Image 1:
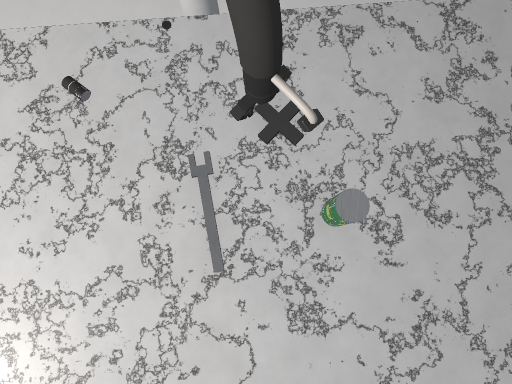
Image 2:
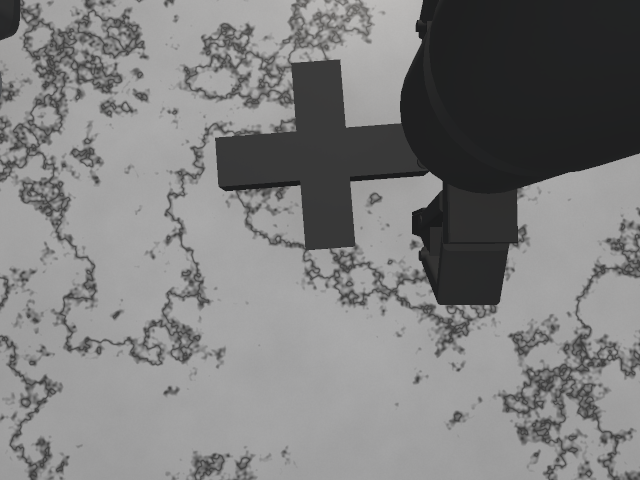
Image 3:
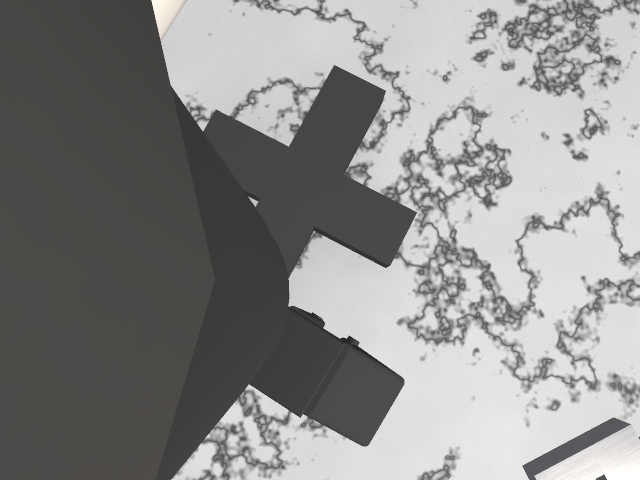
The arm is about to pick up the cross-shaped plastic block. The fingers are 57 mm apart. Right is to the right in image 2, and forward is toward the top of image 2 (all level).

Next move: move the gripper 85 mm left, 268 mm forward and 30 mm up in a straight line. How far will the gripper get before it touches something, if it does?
All the way
